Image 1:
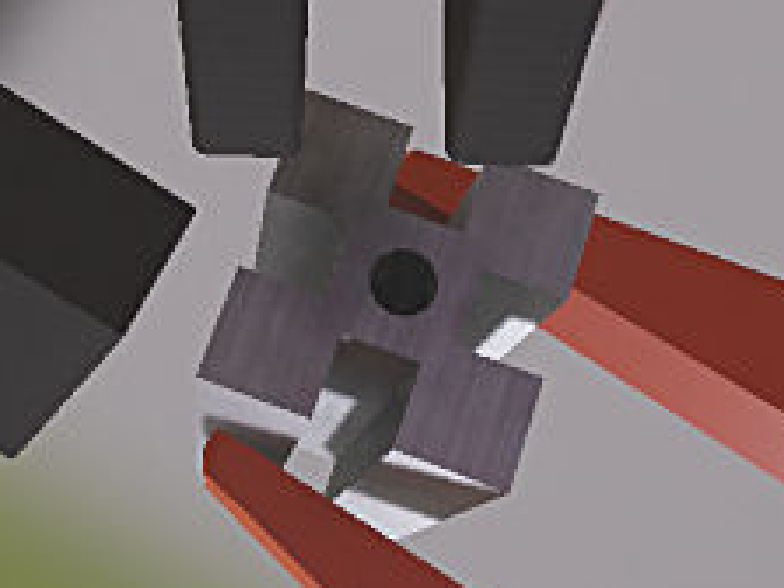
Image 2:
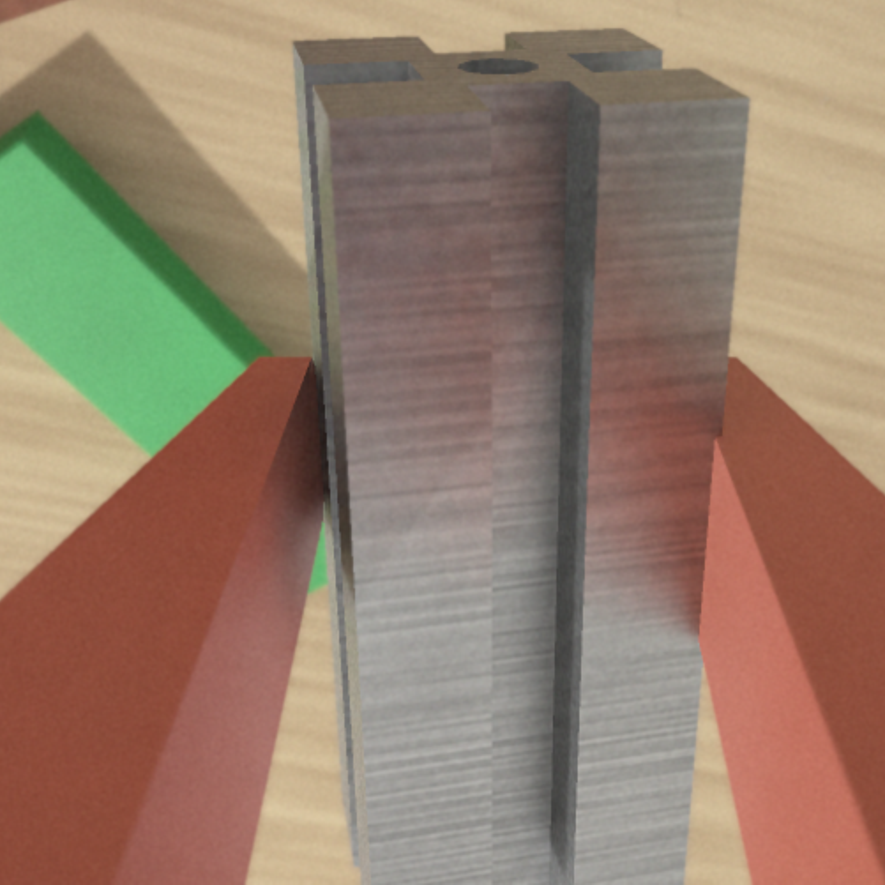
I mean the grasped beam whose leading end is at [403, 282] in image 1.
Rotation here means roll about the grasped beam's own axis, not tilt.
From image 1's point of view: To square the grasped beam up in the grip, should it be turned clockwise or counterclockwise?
Clockwise
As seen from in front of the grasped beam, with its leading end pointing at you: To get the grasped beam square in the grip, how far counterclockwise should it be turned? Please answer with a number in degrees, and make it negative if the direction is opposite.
-13
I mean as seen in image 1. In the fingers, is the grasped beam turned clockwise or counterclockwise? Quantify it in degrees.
Counterclockwise, 13 degrees
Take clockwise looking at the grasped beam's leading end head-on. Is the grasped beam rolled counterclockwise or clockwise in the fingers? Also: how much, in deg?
Counterclockwise, 13 degrees
